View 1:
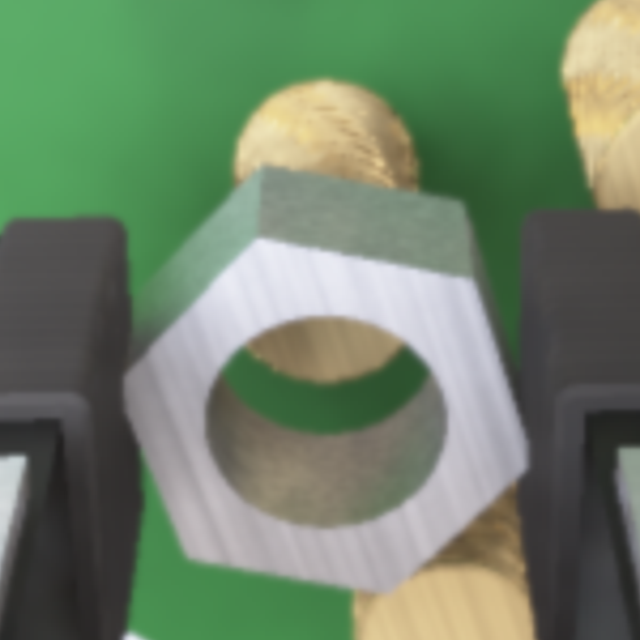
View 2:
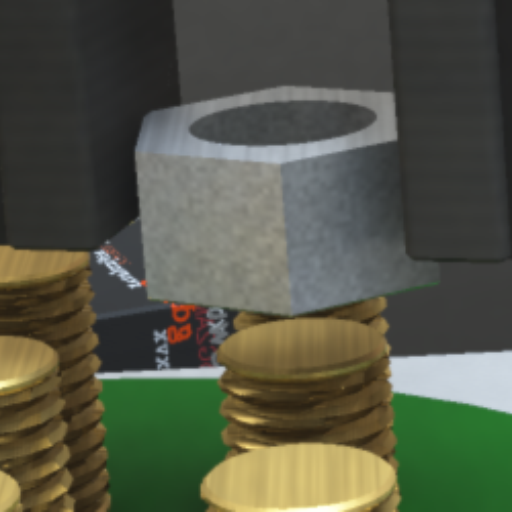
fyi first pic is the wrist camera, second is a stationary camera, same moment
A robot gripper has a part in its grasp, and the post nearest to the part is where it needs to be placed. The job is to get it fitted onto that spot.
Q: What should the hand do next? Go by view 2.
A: It's lined up and straight, so push it straight on.

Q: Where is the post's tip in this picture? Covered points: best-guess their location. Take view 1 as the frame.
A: (324, 296)

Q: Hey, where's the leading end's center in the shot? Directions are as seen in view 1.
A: (326, 336)

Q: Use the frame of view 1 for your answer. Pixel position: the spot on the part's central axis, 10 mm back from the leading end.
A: (326, 399)

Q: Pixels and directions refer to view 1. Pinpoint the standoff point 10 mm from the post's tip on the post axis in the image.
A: (324, 355)

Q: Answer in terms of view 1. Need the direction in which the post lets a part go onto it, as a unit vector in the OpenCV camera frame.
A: [0.00, -0.45, 0.89]

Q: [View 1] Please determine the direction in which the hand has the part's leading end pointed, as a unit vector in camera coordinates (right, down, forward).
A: [0.00, -0.45, 0.89]

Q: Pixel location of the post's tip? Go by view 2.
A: (301, 342)

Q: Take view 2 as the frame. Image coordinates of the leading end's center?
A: (294, 269)

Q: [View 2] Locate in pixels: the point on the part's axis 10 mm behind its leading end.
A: (285, 161)

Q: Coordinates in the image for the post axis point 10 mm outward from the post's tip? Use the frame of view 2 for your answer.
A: (293, 235)

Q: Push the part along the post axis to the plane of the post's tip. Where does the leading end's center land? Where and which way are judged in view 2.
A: (299, 342)

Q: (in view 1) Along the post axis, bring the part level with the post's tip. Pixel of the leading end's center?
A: (326, 296)
